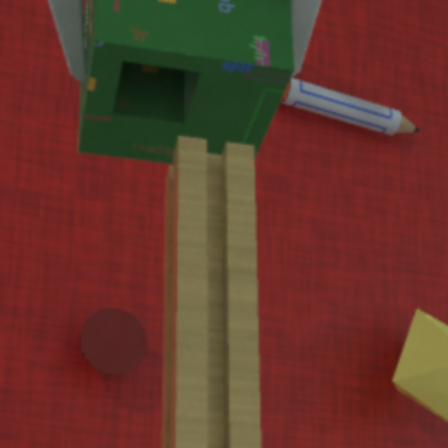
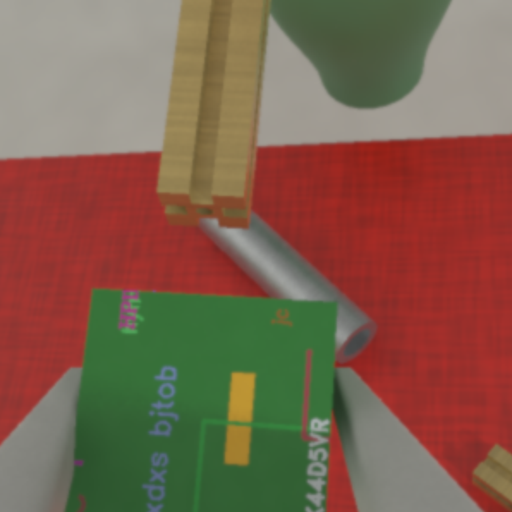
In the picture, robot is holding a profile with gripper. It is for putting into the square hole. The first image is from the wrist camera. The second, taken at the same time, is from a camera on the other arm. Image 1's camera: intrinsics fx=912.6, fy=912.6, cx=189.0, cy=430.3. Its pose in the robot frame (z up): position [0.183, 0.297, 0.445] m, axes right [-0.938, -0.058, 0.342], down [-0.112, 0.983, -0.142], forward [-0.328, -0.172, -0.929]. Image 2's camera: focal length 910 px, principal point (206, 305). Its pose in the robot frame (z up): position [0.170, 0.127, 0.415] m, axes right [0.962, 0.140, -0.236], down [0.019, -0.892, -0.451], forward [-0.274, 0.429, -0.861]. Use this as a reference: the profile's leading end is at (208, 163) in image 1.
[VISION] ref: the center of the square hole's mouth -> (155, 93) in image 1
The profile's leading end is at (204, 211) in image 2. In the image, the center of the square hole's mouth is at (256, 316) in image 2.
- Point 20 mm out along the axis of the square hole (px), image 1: (154, 174)
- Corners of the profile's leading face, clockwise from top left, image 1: (178, 136), (254, 145), (235, 189), (165, 180)
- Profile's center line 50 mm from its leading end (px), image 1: (209, 395)
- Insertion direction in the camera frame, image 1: [-0.01, -0.94, 0.35]
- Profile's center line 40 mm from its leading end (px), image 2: (226, 17)
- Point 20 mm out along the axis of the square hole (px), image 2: (264, 209)
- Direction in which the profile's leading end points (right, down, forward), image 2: [-0.10, 0.96, -0.28]
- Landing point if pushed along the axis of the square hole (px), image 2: (195, 308)
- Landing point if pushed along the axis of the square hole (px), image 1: (206, 91)
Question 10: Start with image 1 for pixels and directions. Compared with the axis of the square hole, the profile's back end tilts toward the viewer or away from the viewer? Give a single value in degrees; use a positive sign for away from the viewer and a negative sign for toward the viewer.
+1.4
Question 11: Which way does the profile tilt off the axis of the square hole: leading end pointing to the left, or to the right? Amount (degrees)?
Right, 0.8°
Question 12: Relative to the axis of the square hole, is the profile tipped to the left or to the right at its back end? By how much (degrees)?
Left, 0.8°
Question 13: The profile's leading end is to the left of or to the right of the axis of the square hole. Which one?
Right
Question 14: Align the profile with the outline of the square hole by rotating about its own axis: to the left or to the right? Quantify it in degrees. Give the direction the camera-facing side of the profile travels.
Right, 0.6°
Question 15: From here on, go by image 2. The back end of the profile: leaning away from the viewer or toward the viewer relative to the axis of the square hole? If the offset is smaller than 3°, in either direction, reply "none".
none
